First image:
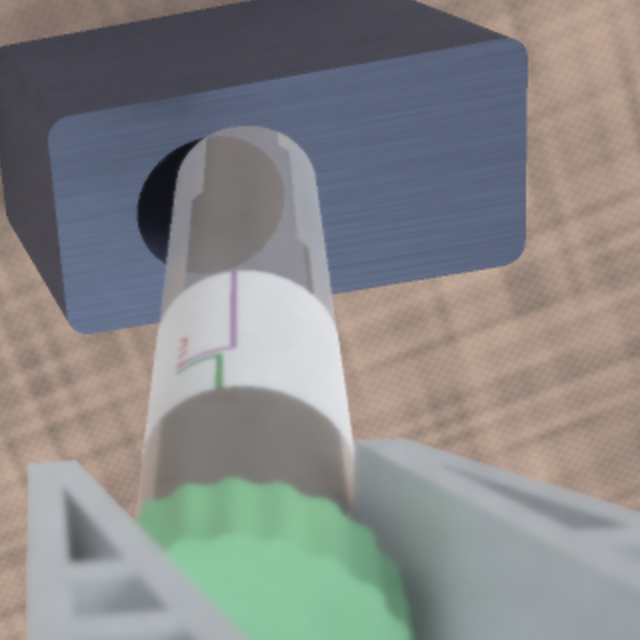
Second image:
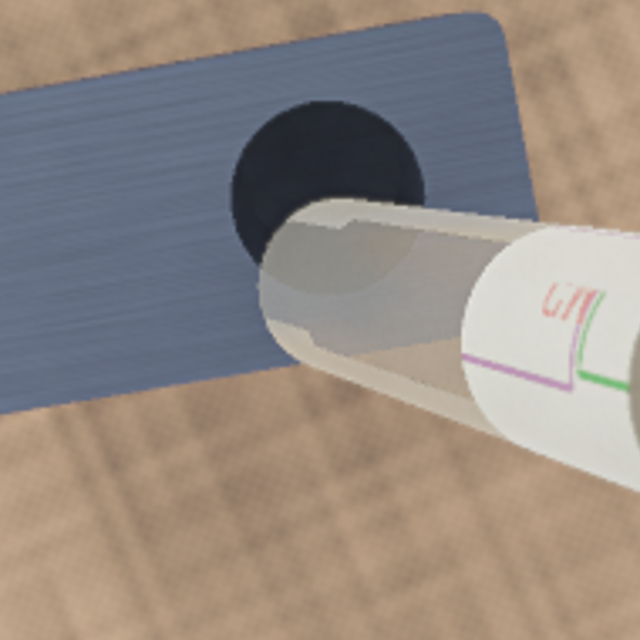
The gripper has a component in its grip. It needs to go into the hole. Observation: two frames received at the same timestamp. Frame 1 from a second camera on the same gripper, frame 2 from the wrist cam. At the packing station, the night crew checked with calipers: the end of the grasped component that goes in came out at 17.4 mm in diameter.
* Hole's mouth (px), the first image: (210, 206)
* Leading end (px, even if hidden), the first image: (245, 185)
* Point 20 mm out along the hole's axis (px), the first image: (260, 255)
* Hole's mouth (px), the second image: (327, 197)
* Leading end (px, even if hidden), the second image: (336, 283)
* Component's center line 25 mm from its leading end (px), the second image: (433, 307)
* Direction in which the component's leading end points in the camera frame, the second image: [-0.27, 0.06, 0.96]
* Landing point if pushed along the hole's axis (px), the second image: (333, 267)
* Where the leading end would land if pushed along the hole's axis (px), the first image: (211, 156)
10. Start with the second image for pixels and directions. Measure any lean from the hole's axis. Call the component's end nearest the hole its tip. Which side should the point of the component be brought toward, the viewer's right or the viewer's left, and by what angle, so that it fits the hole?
The viewer's right, 19.0°
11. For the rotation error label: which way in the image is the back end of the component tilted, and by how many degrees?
Right, 19.0°
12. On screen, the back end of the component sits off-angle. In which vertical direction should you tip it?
Down
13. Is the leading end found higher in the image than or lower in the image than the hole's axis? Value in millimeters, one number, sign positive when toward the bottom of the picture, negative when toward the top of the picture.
7.6
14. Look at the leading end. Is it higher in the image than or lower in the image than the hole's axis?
Lower
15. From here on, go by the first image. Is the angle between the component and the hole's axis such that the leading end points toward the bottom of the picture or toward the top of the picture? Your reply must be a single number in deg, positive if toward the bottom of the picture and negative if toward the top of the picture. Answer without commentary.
-2.7
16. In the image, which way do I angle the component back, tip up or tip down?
Tip down
